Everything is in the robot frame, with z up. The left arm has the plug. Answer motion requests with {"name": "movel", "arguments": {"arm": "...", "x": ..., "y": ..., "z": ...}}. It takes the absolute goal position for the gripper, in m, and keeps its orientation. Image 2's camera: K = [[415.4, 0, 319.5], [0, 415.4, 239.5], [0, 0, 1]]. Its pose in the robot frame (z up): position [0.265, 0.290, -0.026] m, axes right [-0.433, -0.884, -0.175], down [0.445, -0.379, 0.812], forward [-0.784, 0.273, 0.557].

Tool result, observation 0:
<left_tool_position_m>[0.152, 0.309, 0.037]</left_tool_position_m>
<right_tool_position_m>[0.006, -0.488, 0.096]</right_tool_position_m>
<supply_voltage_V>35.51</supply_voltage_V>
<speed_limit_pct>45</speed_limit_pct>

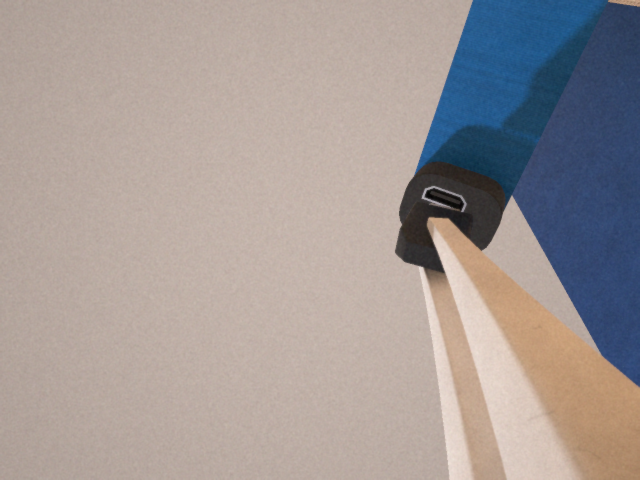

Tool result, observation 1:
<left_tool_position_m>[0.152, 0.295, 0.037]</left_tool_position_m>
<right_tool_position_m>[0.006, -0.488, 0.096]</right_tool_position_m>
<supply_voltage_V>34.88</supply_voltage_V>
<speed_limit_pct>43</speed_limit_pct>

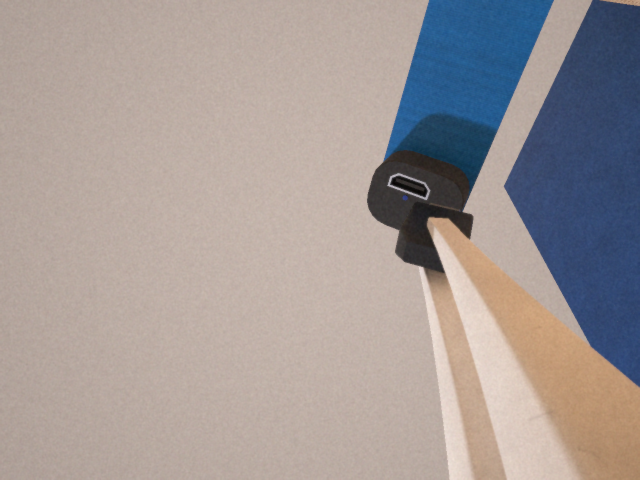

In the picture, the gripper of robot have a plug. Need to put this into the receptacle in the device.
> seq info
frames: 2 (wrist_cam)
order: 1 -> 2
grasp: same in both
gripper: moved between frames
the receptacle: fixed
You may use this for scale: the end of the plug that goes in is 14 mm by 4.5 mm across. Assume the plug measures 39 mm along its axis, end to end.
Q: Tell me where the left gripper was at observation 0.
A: [0.152, 0.309, 0.037]
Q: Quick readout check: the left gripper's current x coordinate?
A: 0.152
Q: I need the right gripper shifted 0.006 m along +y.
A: {"name": "movel", "arguments": {"arm": "right", "x": 0.006, "y": -0.482, "z": 0.096}}
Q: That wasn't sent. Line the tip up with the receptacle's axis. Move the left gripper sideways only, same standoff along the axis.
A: {"name": "movel", "arguments": {"arm": "left", "x": 0.152, "y": 0.311, "z": 0.036}}
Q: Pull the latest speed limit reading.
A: 43%
